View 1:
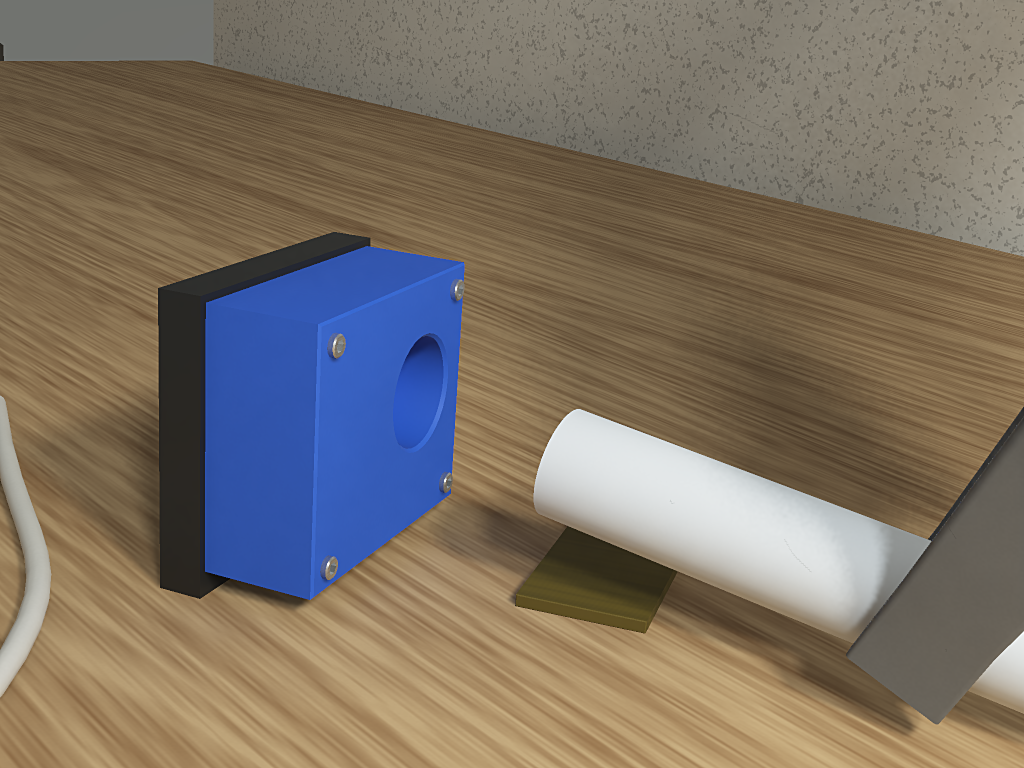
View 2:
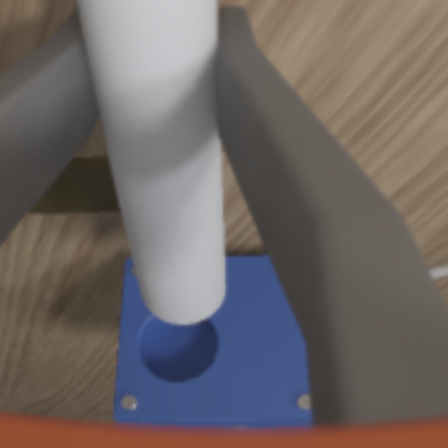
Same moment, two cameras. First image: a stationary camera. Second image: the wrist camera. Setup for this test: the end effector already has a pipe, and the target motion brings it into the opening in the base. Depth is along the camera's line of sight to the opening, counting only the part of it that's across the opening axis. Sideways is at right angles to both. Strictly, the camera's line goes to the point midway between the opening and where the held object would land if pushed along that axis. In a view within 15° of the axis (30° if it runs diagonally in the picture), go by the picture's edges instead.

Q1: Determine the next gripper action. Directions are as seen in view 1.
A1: Swing the pipe's tail end 8.8° up in the image, pivoting on its tip. Shift the pipe 9 mm up in the image and 5 mm away from the camera. Then push it straight in.
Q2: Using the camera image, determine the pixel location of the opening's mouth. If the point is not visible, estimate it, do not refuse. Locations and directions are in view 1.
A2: (421, 393)
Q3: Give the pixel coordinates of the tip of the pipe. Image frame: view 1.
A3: (561, 462)
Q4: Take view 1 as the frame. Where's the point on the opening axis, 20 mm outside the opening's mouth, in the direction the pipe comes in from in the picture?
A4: (500, 409)
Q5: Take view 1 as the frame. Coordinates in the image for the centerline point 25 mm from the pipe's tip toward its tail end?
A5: (664, 502)
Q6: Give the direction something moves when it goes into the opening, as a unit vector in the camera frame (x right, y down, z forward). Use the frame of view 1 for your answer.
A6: [-0.92, -0.18, 0.35]
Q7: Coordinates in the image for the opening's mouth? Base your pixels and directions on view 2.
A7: (177, 343)
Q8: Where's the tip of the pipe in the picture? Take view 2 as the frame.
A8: (183, 286)
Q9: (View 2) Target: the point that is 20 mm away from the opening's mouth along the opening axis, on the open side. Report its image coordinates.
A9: (166, 325)
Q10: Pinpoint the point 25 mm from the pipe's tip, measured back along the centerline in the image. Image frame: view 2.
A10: (176, 241)
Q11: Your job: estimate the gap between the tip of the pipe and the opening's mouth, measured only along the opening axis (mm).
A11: 38
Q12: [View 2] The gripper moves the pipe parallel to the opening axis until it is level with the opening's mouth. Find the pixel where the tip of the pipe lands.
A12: (200, 325)
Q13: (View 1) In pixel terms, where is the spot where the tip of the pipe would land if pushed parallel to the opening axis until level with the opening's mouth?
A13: (404, 428)
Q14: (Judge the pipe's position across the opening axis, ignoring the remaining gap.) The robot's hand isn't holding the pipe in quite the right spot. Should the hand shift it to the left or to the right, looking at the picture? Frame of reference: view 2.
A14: It should shift it to the left.
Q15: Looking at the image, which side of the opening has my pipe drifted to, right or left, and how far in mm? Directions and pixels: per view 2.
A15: Right, 10 mm
